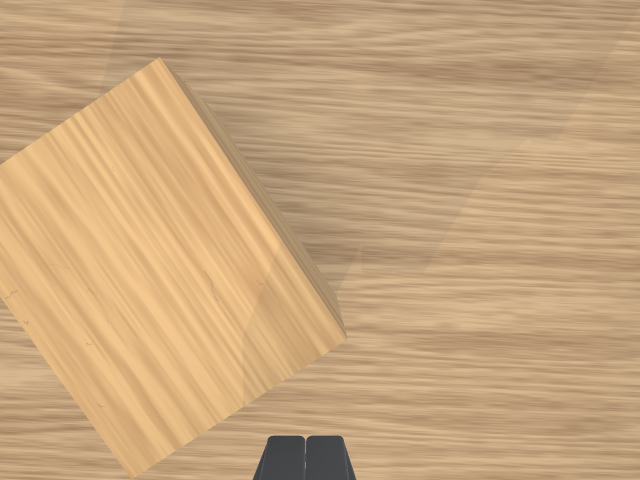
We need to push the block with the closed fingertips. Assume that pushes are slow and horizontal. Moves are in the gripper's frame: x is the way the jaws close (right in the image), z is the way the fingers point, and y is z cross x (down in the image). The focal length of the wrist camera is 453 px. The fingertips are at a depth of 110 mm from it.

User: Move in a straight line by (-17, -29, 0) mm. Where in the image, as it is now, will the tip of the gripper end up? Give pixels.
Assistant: (234, 363)

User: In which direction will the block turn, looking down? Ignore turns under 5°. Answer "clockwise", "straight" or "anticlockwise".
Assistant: straight
